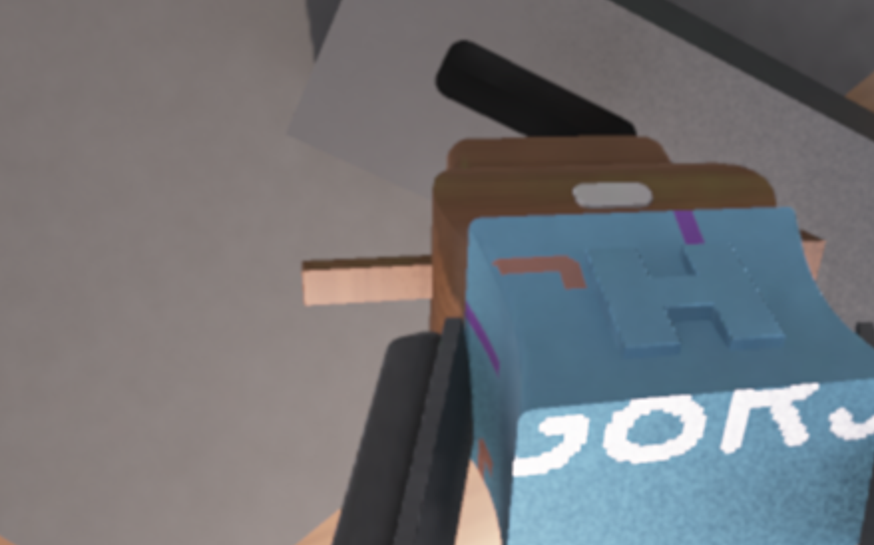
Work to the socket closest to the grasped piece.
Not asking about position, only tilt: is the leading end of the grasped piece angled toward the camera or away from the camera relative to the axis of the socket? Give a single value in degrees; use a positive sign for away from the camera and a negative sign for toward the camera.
-5.9
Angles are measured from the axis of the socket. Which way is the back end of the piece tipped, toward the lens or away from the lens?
Away from the lens
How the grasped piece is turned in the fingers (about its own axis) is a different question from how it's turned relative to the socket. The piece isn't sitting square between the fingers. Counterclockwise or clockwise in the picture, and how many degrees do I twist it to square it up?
Counterclockwise, 7.9°
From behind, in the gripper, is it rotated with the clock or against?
with
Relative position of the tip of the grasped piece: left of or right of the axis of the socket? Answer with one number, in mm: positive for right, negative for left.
2
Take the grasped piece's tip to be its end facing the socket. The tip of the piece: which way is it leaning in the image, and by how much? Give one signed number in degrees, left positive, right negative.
14.2°
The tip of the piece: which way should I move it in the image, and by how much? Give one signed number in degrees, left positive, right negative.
-14.2°
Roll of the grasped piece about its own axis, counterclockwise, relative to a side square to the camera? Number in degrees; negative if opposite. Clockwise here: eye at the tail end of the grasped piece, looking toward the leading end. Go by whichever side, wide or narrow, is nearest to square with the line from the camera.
-24.1
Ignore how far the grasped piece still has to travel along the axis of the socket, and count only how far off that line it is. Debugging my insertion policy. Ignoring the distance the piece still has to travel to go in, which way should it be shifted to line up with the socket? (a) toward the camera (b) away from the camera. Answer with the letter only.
a
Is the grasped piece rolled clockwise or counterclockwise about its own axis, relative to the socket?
counterclockwise
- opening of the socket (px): [537, 108]
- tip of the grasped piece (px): [554, 163]
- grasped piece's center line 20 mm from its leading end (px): [607, 292]
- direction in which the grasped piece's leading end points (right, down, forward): [-0.27, -0.57, 0.78]
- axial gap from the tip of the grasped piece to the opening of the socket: 10 mm
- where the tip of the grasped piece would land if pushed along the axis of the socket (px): [558, 125]
